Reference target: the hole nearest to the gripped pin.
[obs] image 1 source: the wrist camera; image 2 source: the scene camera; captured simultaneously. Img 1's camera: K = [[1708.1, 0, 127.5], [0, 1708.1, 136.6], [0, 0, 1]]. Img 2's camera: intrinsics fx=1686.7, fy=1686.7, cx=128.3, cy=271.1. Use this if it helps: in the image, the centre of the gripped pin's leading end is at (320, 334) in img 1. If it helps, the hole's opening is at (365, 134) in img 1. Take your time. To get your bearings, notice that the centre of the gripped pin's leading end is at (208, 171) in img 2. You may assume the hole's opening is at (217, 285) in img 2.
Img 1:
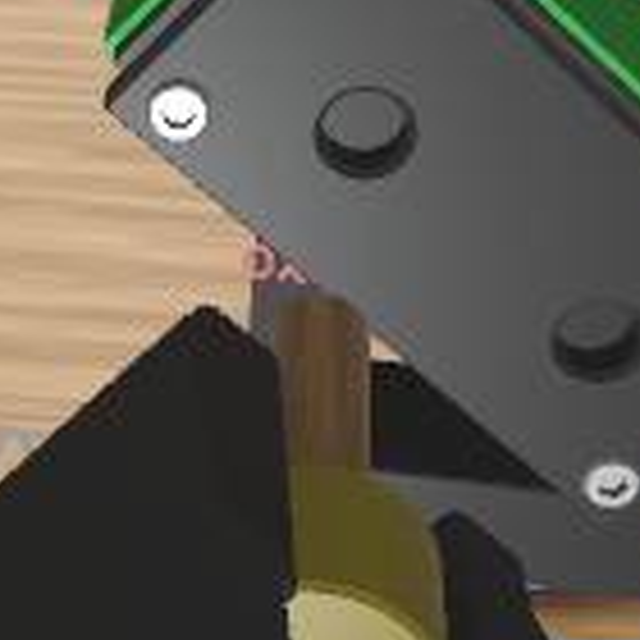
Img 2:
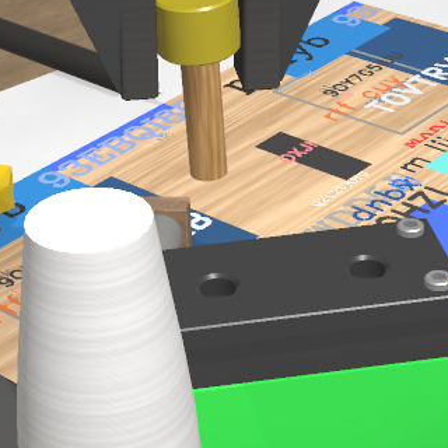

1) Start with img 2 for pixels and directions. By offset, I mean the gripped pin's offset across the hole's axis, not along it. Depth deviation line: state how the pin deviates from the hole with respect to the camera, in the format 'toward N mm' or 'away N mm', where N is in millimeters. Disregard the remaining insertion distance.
toward 5.9 mm
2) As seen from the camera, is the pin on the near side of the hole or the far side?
near
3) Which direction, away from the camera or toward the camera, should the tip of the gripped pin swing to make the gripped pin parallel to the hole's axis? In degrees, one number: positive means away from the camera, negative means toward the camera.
-2
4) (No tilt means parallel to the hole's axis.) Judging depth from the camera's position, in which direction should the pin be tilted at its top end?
Away from the camera's position
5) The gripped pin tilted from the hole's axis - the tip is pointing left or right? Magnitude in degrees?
2° right
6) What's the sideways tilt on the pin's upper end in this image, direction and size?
Left, 2°
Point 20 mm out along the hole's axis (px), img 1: (376, 231)
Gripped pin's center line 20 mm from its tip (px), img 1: (315, 480)
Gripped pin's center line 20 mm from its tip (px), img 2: (201, 88)
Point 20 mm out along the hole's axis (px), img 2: (214, 208)
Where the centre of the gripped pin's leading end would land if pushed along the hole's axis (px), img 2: (214, 299)
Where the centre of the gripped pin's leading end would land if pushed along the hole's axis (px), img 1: (312, 160)
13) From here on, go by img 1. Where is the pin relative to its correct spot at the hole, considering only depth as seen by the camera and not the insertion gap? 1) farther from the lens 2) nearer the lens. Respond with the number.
1
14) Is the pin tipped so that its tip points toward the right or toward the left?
Its tip points toward the right.
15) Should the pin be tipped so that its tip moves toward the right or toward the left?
Its tip should move toward the left.
